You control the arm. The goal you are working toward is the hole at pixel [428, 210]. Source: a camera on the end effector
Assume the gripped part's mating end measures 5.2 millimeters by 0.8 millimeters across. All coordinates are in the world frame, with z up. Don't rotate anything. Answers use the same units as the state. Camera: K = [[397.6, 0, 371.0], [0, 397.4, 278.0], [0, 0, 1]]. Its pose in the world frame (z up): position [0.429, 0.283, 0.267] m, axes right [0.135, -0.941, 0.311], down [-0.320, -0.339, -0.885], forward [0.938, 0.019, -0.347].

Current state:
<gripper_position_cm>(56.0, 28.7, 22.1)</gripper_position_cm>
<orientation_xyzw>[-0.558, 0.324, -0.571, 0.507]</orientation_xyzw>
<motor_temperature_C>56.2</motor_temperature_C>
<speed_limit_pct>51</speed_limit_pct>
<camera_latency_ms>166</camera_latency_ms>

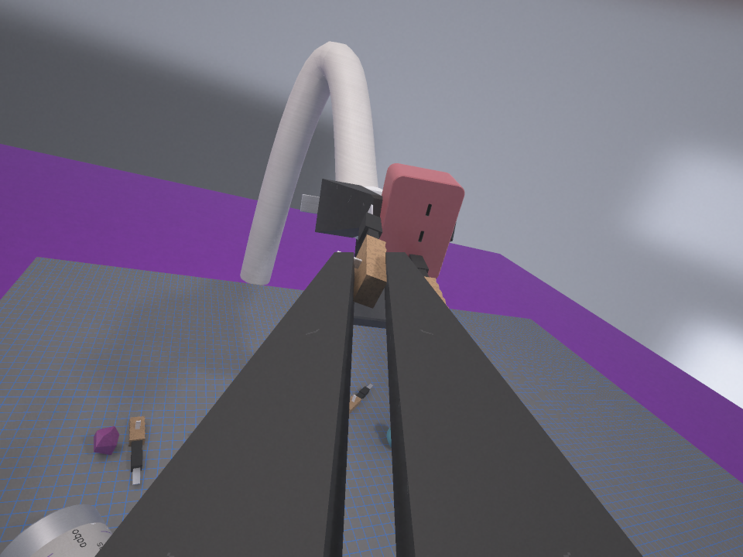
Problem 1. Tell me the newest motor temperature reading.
56.2 C

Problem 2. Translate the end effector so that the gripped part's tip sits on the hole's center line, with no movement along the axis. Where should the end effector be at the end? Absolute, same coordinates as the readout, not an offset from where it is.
(56.7, 25.9, 22.7)
